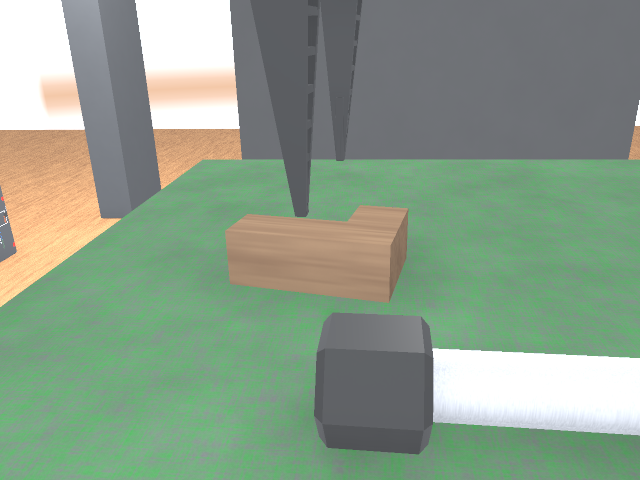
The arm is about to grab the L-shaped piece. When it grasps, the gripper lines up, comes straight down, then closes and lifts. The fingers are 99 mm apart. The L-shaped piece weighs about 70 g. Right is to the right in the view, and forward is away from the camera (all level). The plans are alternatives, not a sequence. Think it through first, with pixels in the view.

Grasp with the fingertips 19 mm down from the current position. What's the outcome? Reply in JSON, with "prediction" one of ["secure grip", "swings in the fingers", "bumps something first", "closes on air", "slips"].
Open fingertips: (305, 252) and (339, 191)
Their height above the table: 39 mm
Way in: clear.
Between the pads: nothing. They close 7 mm short of it.
Answer: {"prediction": "closes on air"}

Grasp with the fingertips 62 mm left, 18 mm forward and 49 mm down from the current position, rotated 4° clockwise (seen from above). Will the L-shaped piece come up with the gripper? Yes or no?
Open fingertips: (178, 296) and (252, 229)
Their height above the table: 9 mm
Way in: clear.
Between the pads: nothing. They close 9 mm to the side of it.
Answer: No

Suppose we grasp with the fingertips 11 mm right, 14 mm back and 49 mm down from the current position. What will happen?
Open fingertips: (332, 325) and (359, 244)
Their height above the table: 9 mm
Way in: a finger hits the L-shaped piece at (363, 209).
Answer: A finger hits the L-shaped piece on the way in.
